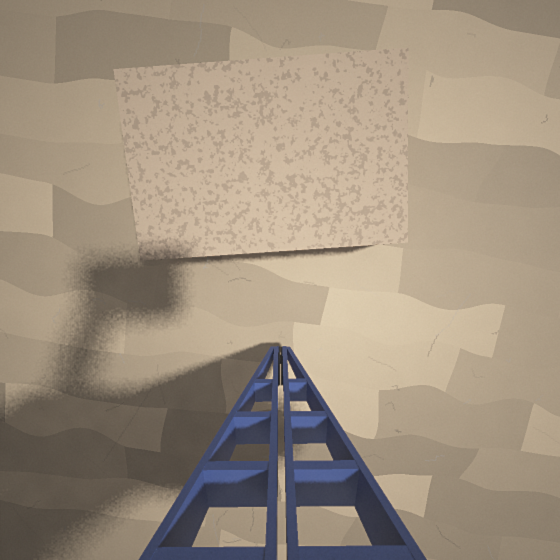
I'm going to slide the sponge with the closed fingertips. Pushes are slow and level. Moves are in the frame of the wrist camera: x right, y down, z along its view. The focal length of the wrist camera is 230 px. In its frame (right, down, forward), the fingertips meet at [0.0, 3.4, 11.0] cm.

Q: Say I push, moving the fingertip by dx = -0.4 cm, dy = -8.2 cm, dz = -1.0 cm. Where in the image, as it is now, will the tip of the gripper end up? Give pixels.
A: [271, 170]

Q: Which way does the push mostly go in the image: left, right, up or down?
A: up

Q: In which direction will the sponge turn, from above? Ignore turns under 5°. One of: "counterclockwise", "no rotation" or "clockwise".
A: no rotation

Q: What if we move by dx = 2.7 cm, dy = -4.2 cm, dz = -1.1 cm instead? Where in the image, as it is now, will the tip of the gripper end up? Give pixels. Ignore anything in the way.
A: [342, 262]

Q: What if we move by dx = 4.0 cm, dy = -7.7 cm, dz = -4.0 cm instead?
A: [411, 137]
